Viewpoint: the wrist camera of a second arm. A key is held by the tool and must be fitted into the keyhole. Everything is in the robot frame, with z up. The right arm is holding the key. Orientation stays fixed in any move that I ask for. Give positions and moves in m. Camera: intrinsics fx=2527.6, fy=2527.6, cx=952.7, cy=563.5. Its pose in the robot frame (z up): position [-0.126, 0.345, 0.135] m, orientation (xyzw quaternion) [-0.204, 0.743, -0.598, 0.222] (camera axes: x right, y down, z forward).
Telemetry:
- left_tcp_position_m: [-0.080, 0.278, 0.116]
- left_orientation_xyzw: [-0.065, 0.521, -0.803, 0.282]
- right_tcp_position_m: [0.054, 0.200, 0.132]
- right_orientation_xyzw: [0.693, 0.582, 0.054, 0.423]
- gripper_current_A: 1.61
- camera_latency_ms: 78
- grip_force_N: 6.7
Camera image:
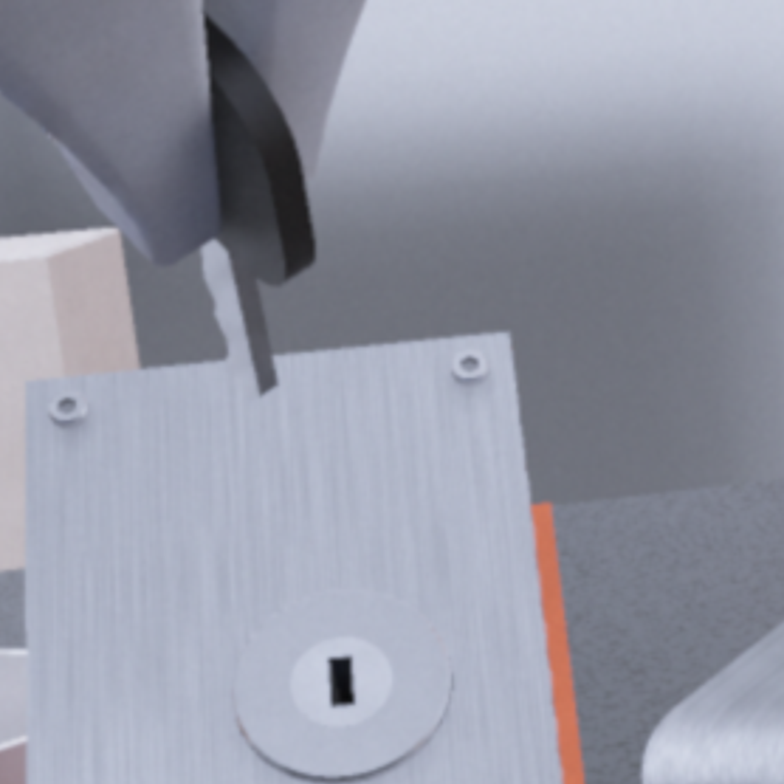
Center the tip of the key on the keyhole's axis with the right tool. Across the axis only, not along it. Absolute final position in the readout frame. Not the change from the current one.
[0.055, 0.199, 0.133]

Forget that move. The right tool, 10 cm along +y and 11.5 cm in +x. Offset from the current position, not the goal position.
[0.115, 0.100, 0.000]
